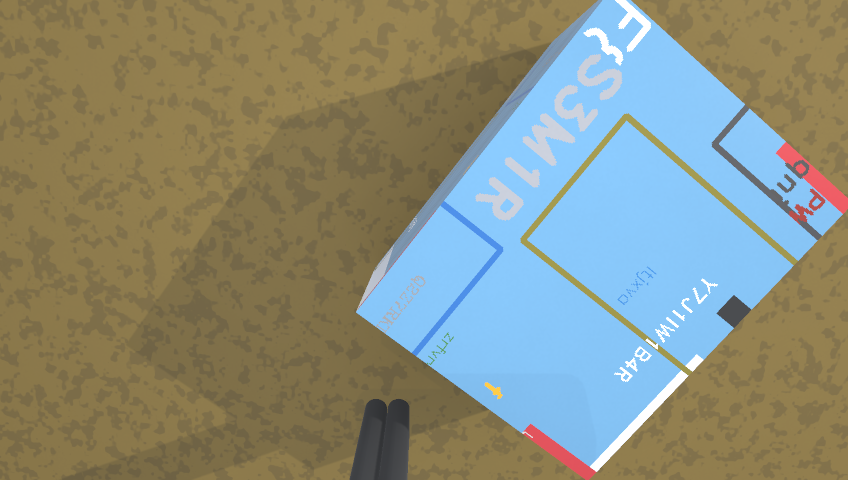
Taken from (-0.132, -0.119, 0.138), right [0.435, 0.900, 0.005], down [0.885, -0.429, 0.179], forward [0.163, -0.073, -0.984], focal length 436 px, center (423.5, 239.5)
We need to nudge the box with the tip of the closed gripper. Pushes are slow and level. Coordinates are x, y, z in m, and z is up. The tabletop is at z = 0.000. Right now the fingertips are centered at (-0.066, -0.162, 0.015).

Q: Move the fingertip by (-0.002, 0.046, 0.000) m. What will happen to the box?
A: It slides, and turns counterclockwise by about 10° (seen from above).
